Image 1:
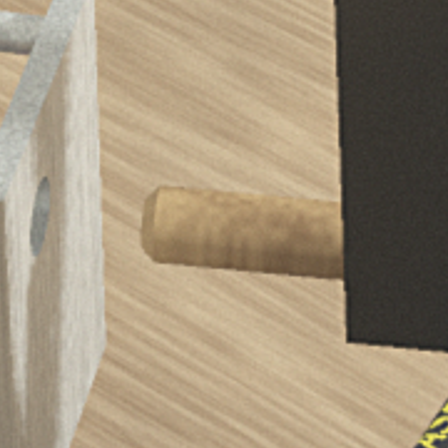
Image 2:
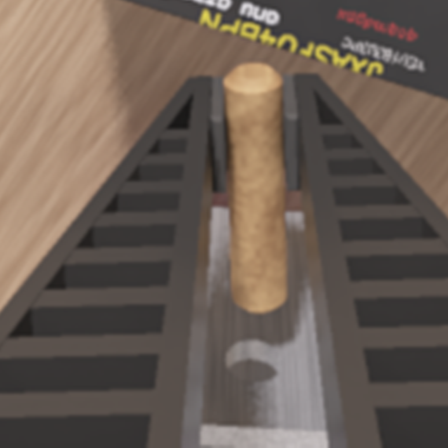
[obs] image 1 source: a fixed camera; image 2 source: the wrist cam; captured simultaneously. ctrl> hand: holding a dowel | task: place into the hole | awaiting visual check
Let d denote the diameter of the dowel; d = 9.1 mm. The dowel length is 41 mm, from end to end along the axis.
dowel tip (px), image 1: [143, 222]
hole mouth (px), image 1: [40, 216]
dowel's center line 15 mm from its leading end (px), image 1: [272, 234]
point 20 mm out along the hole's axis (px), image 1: [207, 238]
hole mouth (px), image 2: [253, 360]
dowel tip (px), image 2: [259, 301]
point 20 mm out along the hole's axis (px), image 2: [262, 257]
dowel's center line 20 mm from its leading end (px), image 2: [256, 190]
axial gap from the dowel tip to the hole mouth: 12.5 mm
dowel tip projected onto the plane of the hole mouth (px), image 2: [254, 366]
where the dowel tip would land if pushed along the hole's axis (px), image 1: [39, 209]
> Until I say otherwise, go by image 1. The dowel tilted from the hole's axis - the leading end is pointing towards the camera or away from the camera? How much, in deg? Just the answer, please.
5.5 deg towards
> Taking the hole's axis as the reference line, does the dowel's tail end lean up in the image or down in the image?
up
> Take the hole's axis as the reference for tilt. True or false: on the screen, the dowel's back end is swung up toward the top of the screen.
True
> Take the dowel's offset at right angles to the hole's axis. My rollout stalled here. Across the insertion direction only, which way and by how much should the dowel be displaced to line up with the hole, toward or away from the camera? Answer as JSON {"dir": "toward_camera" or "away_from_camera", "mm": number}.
{"dir": "away_from_camera", "mm": 0.8}
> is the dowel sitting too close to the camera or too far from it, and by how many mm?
too close to the camera, 0.8 mm
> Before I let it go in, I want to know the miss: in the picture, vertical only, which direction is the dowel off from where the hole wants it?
Up
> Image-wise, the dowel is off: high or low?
High
